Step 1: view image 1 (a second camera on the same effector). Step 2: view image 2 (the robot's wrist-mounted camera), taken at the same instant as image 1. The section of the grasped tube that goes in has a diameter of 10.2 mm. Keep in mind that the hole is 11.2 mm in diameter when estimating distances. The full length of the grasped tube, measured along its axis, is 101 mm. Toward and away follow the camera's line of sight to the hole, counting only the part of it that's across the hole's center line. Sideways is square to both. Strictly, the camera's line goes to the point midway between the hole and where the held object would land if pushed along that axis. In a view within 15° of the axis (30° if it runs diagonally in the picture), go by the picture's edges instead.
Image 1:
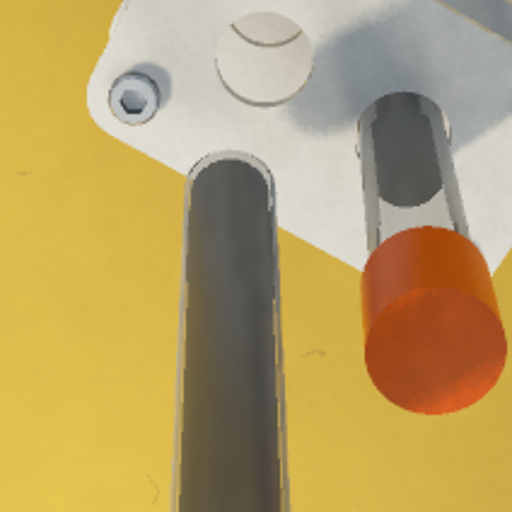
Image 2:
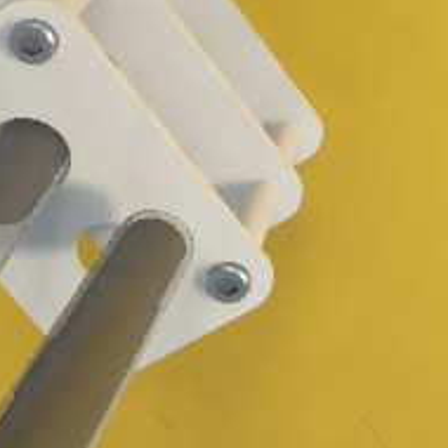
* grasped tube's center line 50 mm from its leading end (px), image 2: (43, 432)
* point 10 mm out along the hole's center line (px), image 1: (262, 86)
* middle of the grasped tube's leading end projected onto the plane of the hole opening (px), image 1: (233, 155)
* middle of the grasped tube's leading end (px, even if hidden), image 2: (155, 244)
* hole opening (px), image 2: (114, 258)
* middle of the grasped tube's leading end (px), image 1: (230, 186)
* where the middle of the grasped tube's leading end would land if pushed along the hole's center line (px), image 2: (173, 205)
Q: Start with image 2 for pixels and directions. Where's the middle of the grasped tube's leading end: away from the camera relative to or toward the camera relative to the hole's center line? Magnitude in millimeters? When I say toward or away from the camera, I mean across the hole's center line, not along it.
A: toward, 11.3 mm
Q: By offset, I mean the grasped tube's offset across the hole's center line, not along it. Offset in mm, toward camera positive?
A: 11.3 mm
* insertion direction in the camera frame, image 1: [0.03, -0.45, 0.89]
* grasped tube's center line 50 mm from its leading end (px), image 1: (230, 466)
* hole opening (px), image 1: (264, 60)
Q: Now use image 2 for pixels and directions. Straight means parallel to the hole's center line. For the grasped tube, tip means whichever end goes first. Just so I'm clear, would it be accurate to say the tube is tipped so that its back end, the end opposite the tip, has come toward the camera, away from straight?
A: Yes
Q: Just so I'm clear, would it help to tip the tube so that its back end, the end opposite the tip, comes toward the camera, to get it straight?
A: No
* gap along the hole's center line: 10.2 mm
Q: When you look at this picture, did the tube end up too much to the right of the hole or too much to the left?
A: right
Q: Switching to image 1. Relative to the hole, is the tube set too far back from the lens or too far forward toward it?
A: Too far back from the lens, 11.7 mm.
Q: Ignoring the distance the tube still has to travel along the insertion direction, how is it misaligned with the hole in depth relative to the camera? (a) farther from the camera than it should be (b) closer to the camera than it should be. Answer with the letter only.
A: a
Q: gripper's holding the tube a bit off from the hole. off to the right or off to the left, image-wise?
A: to the left
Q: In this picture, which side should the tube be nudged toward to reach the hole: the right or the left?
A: It should be nudged toward the right.
